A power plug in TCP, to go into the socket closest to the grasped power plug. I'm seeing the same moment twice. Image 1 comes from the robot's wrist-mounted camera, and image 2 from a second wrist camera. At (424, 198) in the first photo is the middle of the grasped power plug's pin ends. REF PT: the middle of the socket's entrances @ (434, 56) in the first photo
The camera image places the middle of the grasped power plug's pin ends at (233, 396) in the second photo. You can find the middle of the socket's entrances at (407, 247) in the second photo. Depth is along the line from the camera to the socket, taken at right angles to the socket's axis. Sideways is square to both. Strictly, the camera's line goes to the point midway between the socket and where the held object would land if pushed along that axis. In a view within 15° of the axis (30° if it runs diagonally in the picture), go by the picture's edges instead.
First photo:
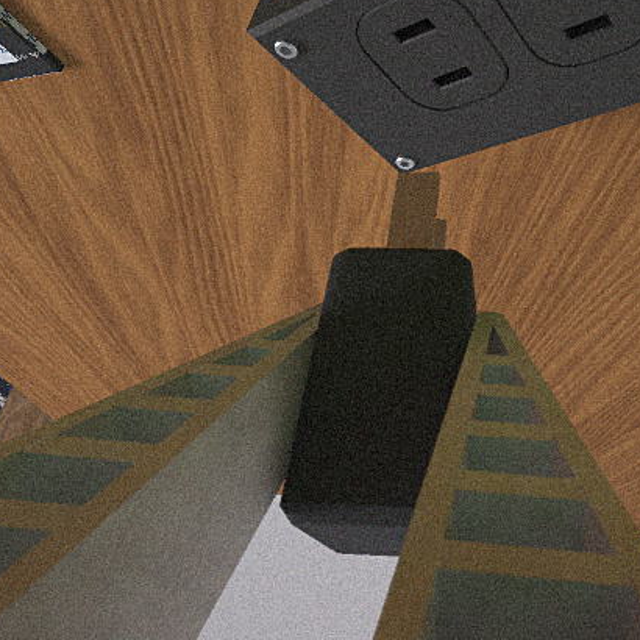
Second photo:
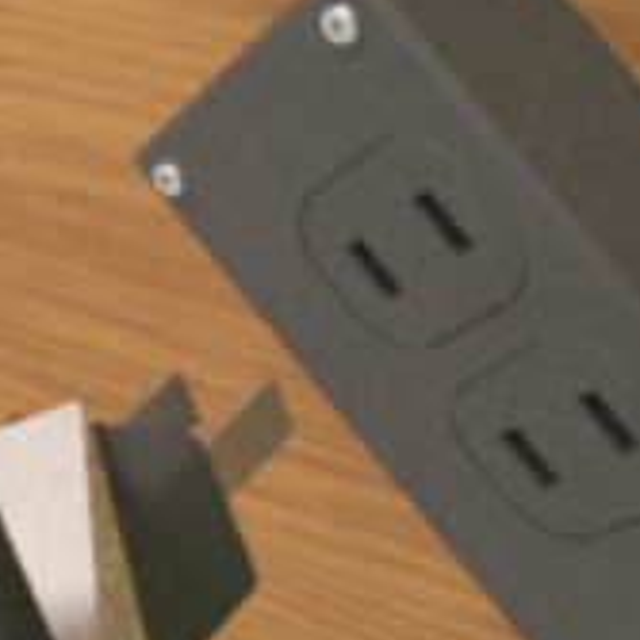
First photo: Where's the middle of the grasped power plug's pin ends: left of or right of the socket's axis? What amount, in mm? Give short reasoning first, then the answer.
Tip at (424, 198), socket at (434, 56)
Gap along the axis ≈ 28.7 mm
Pushed straight in, it lands at (444, 70)
Its miss has a component of 12.1 px right
Scale that way ≈ 5.46 px/mm
Offset = 12.1 / 5.46 = 2.2 mm
=> right, 2.2 mm
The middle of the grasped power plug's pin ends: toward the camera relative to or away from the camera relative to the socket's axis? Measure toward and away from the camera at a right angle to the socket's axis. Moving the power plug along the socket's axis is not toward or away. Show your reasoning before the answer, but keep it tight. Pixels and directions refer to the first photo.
The first photo: tip at (424, 198), socket at (434, 56)
The second photo: tip at (233, 396), socket at (407, 247)
Let g be the gap along the axis, d the offset away from the first photo's camera, and s the offset to the right in the first photo
s ≈ 2.2 mm
In the first photo it looks 22.2 mm out along the axis: 0.7 g + 0.72 d - 0.01 s = 22.2
In the second photo it looks -0.8 mm across the axis (down is positive): -0.72 d + 0.7 s = -0.8
Solving: g = 28.4 mm, d = 3.2 mm
=> away
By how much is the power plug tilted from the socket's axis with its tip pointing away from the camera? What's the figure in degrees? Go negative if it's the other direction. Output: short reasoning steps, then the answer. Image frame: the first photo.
If it were straight, the power plug would be seen about 57° from end-on
It's seen about 55° from end-on
Its back end leans 57 - 55 = 2° toward the camera, so its tip points away from the camera
=> 2
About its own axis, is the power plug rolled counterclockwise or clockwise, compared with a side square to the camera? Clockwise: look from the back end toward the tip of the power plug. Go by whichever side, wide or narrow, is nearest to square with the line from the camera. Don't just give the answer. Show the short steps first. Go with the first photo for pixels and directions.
Across its tip, its midline runs from (404, 197) to (443, 198)
Square to the camera, that would run from (404, 195) to (443, 200)
So it's rolled about 10° counterclockwise
=> counterclockwise
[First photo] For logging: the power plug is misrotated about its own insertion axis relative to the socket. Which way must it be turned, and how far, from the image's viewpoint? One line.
counterclockwise 28 degrees
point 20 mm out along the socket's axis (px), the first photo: (419, 141)
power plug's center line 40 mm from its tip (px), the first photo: (391, 467)
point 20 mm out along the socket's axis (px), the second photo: (304, 341)
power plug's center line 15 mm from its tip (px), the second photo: (145, 484)
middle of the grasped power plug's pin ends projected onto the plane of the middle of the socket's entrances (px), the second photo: (384, 258)
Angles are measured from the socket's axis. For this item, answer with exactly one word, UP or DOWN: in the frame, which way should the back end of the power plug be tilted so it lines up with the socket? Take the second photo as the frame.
UP
